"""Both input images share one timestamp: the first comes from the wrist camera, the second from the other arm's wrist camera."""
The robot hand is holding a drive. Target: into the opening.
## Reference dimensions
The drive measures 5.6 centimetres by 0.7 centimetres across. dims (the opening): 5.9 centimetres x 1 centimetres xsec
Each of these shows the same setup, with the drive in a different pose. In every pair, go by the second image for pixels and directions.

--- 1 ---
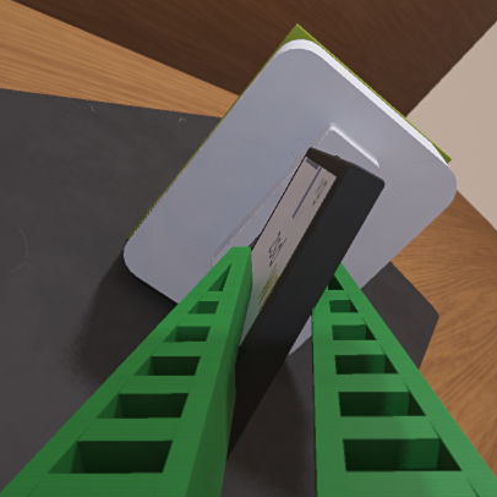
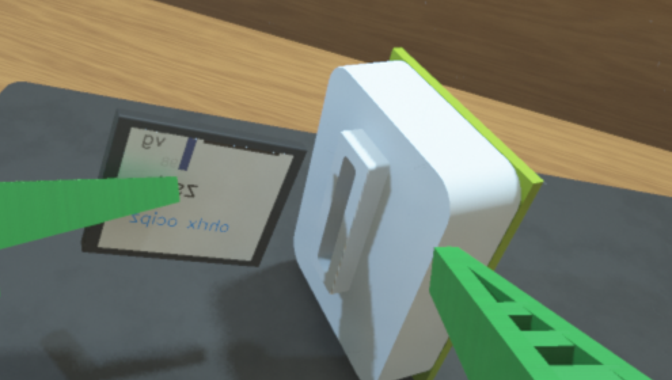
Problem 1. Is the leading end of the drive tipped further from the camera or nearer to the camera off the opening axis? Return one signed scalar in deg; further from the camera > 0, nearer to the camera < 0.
8.4
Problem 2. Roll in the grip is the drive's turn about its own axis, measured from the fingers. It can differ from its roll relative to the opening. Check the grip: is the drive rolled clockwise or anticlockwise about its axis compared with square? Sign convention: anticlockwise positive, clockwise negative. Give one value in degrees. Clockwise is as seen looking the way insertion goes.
-30.2
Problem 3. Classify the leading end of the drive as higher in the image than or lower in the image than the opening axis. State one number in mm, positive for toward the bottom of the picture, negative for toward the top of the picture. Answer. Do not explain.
-8.3
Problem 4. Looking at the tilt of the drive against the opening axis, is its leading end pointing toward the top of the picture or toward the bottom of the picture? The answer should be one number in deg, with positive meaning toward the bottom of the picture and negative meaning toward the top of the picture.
15.3
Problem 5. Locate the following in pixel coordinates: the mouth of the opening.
[334, 218]

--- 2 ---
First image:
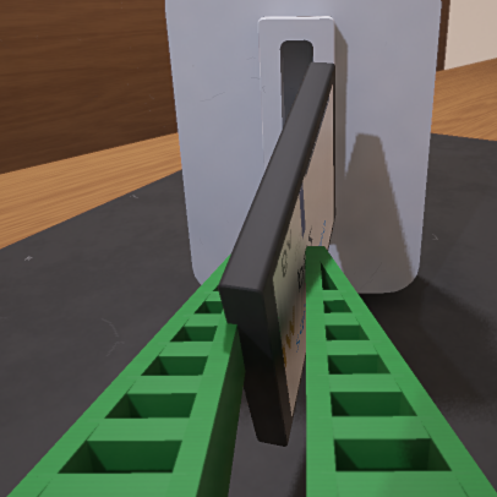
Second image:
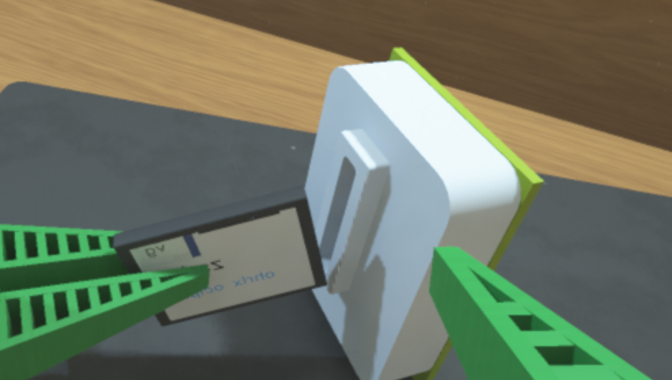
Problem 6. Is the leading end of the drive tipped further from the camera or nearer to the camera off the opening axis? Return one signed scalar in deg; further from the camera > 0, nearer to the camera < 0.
-22.4
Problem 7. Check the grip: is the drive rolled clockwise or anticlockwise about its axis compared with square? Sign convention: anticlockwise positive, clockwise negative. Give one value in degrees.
2.0
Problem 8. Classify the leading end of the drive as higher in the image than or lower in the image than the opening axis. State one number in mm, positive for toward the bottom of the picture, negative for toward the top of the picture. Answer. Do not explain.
6.5
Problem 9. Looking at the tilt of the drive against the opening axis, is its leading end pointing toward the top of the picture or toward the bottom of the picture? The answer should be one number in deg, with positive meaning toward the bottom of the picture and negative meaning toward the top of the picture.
-3.3
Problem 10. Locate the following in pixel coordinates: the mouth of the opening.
[334, 218]

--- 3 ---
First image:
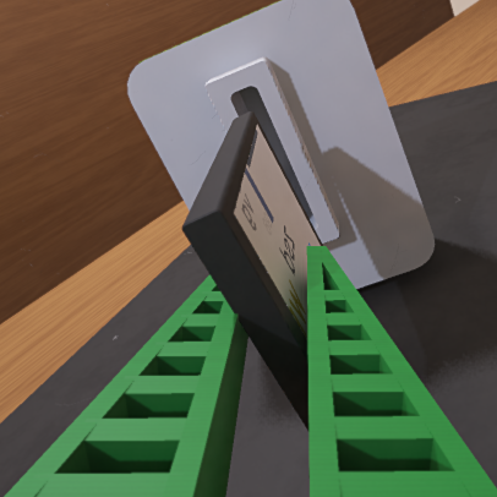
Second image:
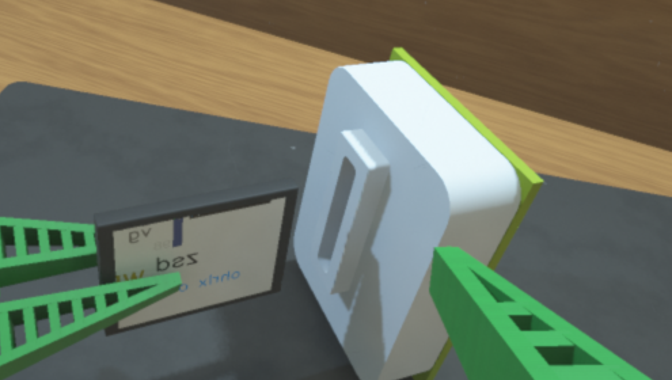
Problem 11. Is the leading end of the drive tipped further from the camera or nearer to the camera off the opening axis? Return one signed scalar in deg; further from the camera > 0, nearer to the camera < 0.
1.4
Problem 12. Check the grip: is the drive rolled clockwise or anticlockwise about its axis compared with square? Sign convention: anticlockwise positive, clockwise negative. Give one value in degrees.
24.8
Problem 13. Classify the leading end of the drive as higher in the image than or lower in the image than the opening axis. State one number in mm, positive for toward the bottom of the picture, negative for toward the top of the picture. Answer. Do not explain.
3.9
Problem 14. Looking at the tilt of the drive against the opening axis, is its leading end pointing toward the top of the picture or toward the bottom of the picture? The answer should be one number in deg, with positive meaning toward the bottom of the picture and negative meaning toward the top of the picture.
-1.5
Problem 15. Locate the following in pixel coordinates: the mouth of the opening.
[334, 218]

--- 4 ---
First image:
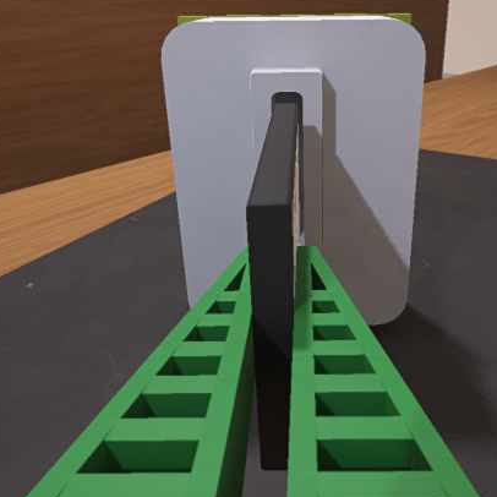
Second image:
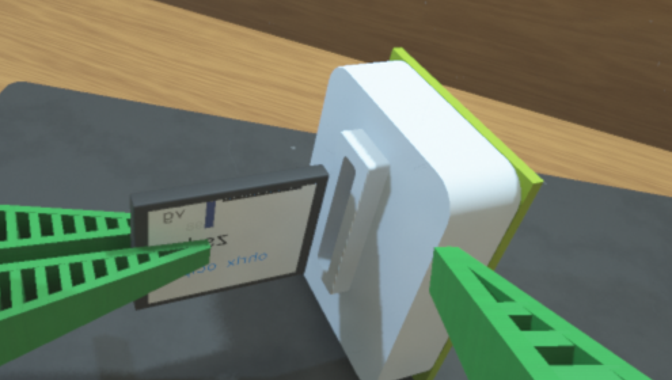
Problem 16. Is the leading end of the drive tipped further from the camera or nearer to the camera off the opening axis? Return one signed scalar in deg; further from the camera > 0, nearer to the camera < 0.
0.0
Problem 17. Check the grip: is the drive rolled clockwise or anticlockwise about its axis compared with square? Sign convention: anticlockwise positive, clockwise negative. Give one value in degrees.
0.0
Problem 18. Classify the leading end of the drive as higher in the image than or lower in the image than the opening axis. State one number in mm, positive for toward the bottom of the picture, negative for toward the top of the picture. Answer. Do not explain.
0.0
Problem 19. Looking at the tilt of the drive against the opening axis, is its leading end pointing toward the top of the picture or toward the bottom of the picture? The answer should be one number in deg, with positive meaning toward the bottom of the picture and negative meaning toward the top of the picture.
0.0
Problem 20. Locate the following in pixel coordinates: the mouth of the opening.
[334, 218]
